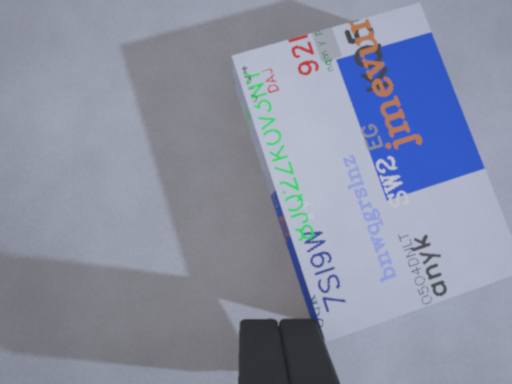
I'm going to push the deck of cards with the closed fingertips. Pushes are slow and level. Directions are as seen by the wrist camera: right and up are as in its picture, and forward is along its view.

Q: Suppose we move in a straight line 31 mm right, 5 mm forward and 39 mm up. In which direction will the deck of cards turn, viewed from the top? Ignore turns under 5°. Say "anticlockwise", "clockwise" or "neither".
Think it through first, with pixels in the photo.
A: The push goes from [277, 357] to [378, 217].
In the photo, it goes mostly up.
The center of mass is at [364, 166].
The push's line passes right of the center of mass.
Pushing up, right of the center of mass, turns it counterclockwise.
Answer: anticlockwise

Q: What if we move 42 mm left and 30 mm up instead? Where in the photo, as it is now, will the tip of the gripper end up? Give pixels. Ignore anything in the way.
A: [127, 251]
